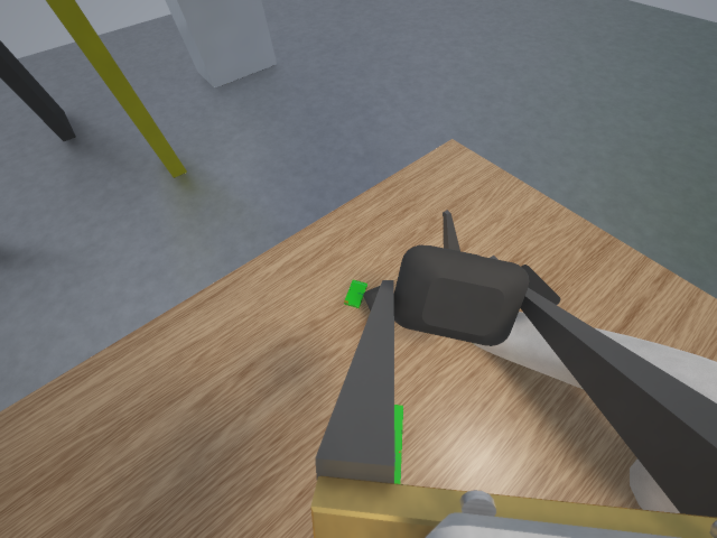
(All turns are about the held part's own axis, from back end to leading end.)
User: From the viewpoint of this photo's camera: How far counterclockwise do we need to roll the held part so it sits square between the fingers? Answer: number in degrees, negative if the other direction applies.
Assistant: 11
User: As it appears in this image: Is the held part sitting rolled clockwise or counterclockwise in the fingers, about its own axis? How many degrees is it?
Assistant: Clockwise, 11°
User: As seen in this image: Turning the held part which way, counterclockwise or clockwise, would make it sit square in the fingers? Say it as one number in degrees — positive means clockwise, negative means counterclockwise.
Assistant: -11
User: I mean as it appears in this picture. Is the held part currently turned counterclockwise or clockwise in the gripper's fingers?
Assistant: Clockwise
